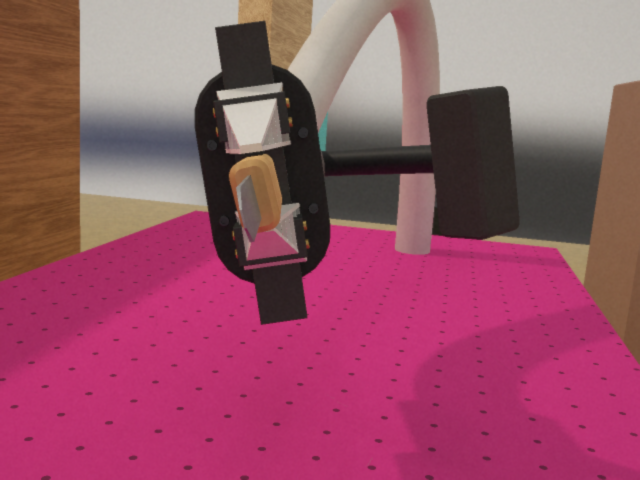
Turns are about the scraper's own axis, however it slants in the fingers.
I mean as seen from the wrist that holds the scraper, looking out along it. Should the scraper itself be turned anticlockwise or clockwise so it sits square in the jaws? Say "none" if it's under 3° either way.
Anticlockwise
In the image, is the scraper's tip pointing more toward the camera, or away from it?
Toward
